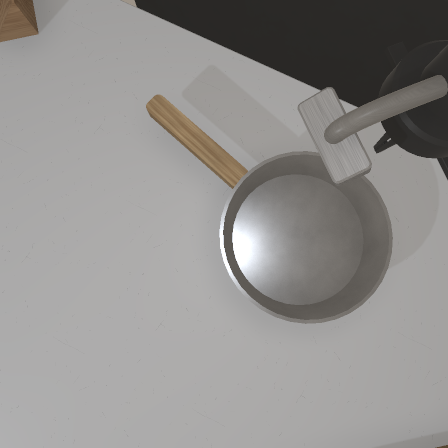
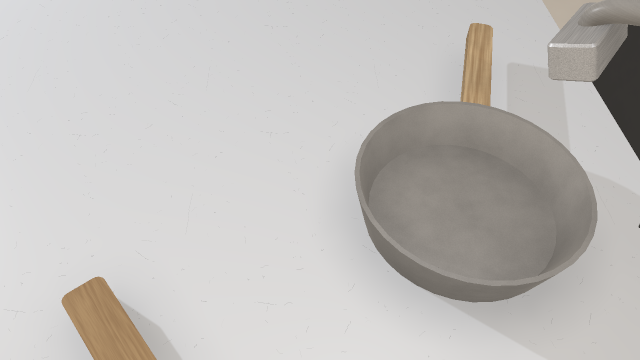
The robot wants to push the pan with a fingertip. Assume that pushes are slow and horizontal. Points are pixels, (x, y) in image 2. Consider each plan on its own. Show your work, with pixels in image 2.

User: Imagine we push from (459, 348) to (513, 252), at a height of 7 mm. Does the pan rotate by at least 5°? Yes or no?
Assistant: Center of mass: (464, 194)
Looking along the push, its line passes 50 mm right of the center of mass.
Pushing on the right turns it counterclockwise.
Answer: Yes

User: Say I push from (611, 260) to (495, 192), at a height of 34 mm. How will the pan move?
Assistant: Center of mass: (464, 194)
Looking along the push, its line passes 1 mm left of the center of mass.
That leaves almost no lever to turn it.
Answer: It slides along with almost no turn.

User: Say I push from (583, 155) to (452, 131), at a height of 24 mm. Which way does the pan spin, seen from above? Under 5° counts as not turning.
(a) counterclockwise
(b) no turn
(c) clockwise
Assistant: Center of mass: (464, 194)
Looking along the push, its line passes 56 mm right of the center of mass.
Pushing on the right turns it counterclockwise.
Answer: a

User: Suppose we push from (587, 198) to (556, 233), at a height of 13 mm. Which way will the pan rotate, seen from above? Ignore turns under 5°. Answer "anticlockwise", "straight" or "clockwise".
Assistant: Center of mass: (464, 194)
Looking along the push, its line passes 67 mm left of the center of mass.
Pushing on the left turns it clockwise.
Answer: clockwise

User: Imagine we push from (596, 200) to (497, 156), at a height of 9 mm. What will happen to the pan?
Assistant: Center of mass: (464, 194)
Looking along the push, its line passes 57 mm right of the center of mass.
Pushing on the right turns it counterclockwise.
Answer: It slides, and turns counterclockwise by about 25° (seen from above).
